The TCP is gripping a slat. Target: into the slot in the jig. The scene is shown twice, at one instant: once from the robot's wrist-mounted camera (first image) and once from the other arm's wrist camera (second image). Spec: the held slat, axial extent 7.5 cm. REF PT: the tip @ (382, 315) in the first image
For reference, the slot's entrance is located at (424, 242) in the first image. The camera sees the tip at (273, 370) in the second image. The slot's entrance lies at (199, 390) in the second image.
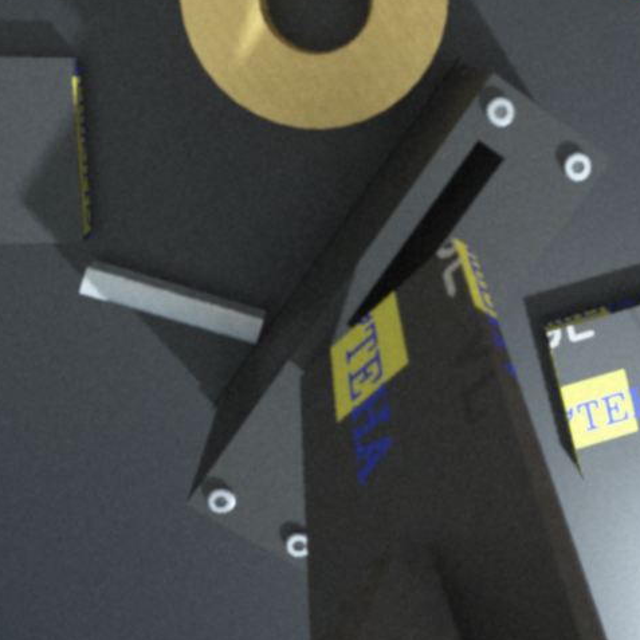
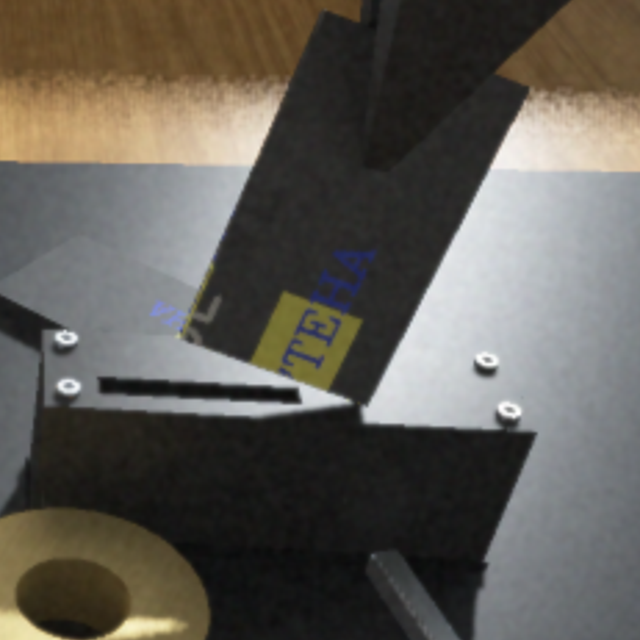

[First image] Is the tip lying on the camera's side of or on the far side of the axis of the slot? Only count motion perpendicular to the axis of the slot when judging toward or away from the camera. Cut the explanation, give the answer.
Far side

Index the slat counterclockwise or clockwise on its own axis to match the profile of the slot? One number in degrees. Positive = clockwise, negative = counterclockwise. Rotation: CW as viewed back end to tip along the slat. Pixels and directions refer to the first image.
-5

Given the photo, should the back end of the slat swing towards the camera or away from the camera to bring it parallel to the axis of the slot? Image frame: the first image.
Towards

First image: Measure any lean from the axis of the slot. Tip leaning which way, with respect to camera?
Toward the camera.

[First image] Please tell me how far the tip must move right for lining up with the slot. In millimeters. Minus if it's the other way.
12

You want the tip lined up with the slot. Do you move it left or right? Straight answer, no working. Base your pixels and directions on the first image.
Right
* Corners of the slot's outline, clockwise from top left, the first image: (478, 139), (505, 158), (372, 341), (345, 324)
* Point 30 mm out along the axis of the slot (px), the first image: (444, 292)
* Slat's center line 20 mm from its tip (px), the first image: (396, 396)
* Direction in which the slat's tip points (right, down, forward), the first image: [-0.14, -0.55, 0.82]
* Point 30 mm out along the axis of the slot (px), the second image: (221, 280)
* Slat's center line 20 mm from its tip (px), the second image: (311, 290)
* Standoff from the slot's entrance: 7 mm
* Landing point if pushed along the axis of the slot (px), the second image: (267, 393)
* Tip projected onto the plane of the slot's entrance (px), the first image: (380, 303)

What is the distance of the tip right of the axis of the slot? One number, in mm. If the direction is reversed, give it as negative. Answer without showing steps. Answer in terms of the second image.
15
